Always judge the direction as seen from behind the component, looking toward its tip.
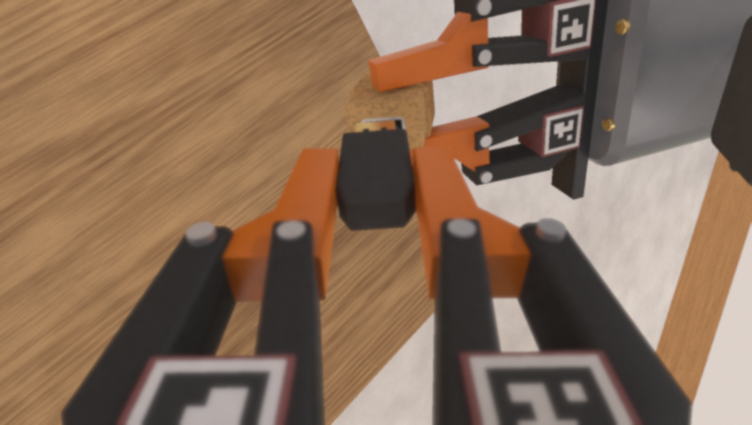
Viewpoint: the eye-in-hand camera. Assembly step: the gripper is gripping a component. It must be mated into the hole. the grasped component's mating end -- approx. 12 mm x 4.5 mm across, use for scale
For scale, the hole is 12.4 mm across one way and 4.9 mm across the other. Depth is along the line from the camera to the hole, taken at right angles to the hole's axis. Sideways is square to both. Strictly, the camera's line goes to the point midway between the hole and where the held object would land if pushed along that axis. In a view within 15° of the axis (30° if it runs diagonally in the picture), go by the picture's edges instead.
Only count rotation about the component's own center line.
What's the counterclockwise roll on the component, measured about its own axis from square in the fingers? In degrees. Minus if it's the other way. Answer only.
4
